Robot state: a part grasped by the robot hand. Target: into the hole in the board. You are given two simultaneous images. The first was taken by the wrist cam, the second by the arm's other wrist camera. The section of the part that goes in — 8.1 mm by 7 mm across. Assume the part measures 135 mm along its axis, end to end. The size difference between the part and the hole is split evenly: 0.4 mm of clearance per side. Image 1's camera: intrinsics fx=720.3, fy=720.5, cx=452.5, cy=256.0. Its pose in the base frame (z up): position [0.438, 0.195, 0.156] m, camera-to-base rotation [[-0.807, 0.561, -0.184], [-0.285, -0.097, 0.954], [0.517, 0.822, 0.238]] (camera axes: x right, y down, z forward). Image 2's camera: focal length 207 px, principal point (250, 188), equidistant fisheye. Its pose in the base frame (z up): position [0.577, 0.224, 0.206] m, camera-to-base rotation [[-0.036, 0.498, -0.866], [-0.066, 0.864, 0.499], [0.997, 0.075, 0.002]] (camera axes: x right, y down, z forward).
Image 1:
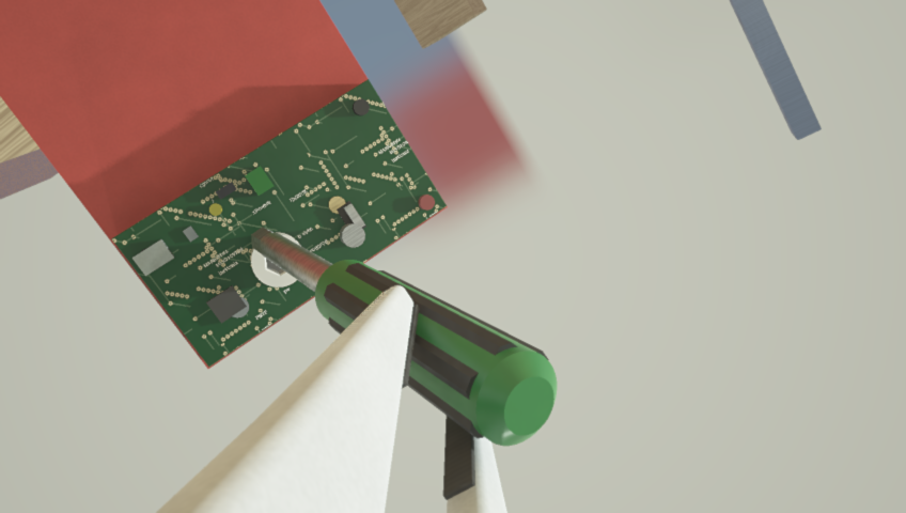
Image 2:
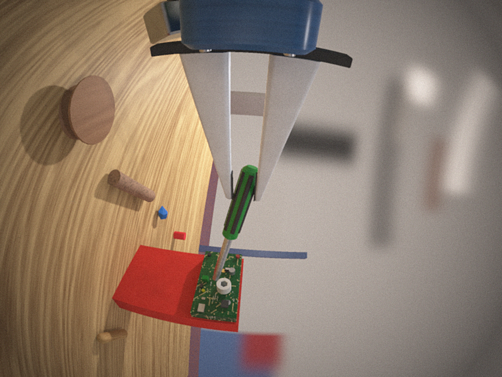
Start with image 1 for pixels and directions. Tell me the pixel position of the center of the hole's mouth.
(278, 261)
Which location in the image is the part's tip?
(262, 239)
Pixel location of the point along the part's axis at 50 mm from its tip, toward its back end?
(322, 276)
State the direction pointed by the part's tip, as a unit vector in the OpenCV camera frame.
[-0.52, -0.21, 0.83]
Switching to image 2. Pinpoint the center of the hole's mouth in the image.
(223, 283)
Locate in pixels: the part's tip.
(215, 278)
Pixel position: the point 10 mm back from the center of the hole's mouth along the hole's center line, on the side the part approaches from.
(223, 278)
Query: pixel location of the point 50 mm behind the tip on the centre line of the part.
(226, 246)
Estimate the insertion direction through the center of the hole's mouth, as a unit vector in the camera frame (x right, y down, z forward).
[-0.07, 0.86, 0.50]
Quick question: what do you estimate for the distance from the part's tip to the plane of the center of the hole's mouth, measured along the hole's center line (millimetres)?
9.0 mm
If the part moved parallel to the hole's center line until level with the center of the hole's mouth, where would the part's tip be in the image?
(215, 282)
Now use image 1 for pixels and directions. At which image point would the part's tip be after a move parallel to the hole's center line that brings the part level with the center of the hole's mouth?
(261, 237)
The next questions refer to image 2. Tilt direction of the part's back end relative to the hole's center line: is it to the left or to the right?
right
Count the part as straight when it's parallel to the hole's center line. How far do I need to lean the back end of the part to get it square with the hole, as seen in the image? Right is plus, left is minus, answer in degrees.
-15°
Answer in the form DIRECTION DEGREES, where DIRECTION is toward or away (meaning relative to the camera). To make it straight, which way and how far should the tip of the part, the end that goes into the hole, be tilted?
away 6
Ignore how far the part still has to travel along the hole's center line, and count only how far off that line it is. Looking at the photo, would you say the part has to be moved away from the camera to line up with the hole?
No
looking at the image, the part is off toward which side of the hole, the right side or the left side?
the left side
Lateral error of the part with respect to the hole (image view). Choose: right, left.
Left
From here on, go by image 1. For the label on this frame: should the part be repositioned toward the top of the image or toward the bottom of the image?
Bottom
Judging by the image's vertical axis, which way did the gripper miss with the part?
Up
